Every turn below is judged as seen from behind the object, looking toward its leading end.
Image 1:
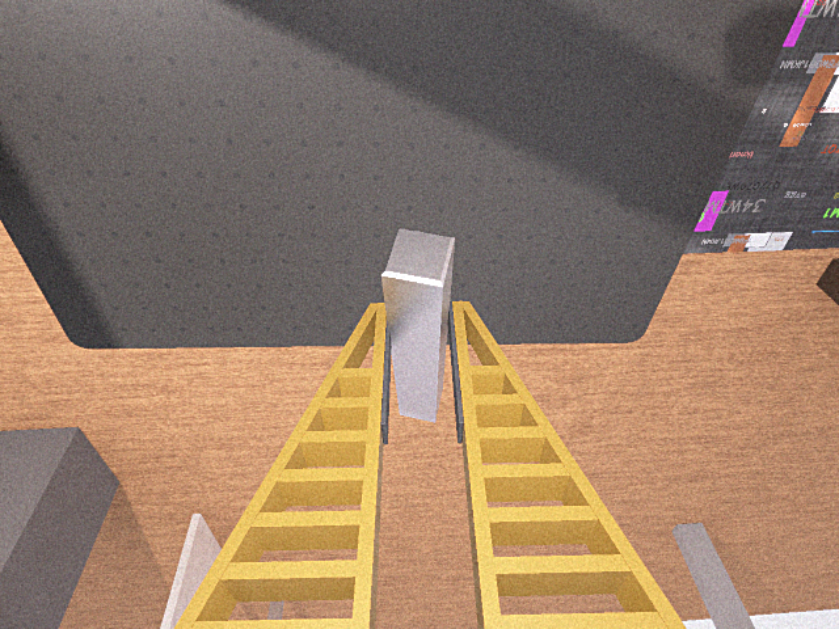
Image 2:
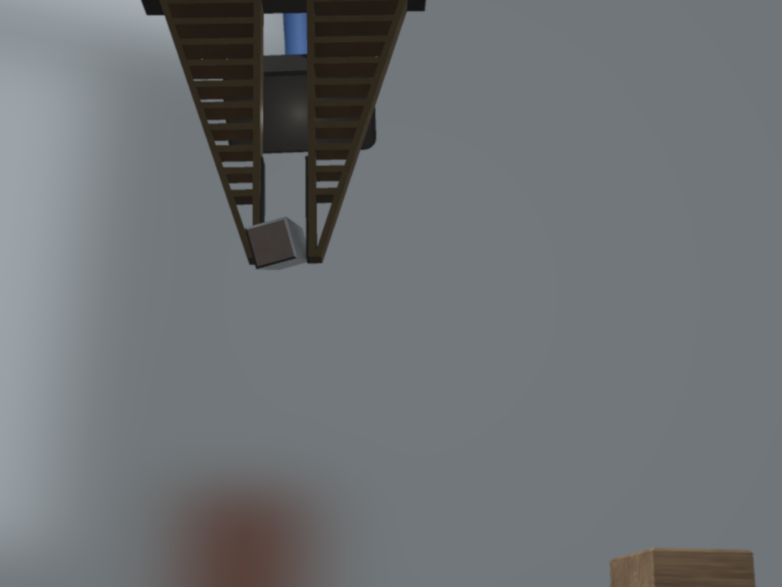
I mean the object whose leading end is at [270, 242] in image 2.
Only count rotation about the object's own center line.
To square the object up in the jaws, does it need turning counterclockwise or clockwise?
counterclockwise
